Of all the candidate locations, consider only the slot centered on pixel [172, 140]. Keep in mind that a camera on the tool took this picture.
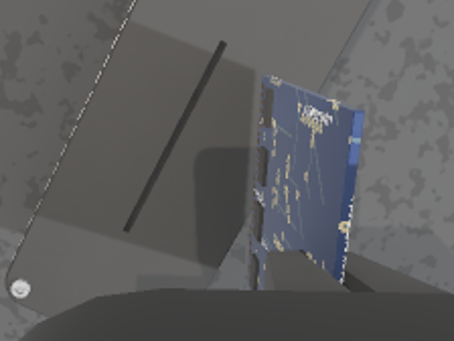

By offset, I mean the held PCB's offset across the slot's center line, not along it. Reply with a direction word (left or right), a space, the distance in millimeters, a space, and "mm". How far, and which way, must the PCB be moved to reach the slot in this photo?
left 22.3 mm
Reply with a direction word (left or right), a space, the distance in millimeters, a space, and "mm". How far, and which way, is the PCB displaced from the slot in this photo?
right 22.3 mm
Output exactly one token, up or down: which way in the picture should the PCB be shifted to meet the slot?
up
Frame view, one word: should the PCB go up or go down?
up
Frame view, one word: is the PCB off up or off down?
down
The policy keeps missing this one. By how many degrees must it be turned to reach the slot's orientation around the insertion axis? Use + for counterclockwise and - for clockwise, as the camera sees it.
-25°
